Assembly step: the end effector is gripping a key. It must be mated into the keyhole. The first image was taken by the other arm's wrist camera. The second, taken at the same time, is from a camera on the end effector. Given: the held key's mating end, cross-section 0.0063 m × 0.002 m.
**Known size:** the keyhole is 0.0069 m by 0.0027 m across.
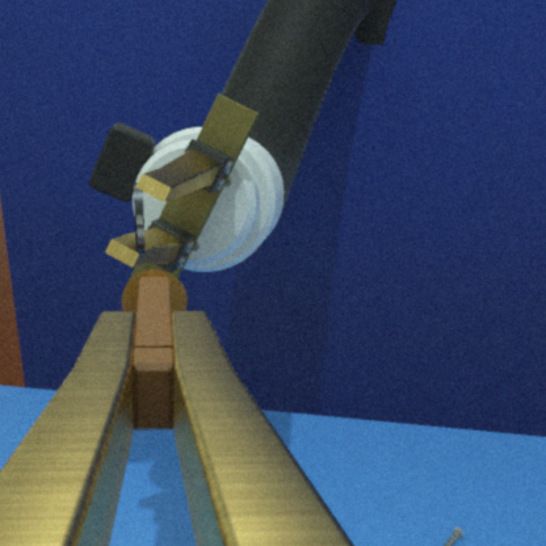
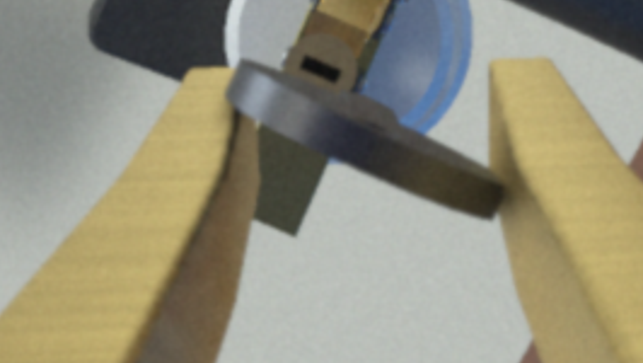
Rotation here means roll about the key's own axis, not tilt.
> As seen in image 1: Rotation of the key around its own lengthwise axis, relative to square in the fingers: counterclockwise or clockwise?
Counterclockwise
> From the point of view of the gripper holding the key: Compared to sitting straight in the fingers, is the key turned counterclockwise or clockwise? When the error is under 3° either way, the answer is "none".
Clockwise
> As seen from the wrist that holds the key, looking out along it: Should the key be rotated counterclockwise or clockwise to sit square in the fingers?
Counterclockwise
